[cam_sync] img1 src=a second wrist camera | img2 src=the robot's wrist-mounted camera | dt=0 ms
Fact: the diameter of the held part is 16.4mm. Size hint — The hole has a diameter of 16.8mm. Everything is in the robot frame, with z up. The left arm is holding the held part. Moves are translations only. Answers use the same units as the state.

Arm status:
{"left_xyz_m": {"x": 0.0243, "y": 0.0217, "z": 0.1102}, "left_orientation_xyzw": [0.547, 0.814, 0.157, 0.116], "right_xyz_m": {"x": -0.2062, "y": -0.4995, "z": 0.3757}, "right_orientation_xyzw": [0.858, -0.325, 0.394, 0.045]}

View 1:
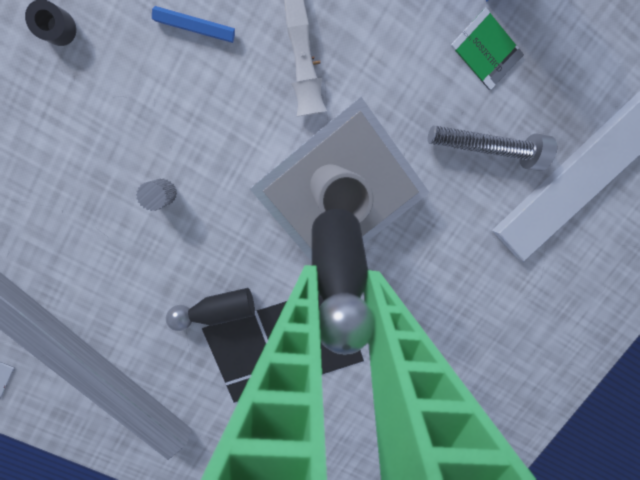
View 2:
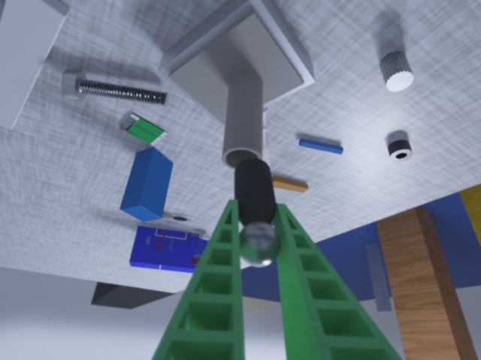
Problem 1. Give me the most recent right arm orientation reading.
[0.858, -0.325, 0.394, 0.045]
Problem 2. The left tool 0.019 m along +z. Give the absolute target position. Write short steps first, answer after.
Now at {"x": 0.0243, "y": 0.0217, "z": 0.1102}
Move by {"x": 0.0000, "y": 0.0000, "z": 0.0190}
x: 0.0243 + 0.0000 = 0.0243
y: 0.0217 + 0.0000 = 0.0217
z: 0.1102 + 0.0190 = 0.1292
So: {"x": 0.0243, "y": 0.0217, "z": 0.1292}
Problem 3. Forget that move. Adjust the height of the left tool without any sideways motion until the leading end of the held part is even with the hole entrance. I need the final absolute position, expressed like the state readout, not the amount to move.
{"x": 0.0243, "y": 0.0217, "z": 0.0979}
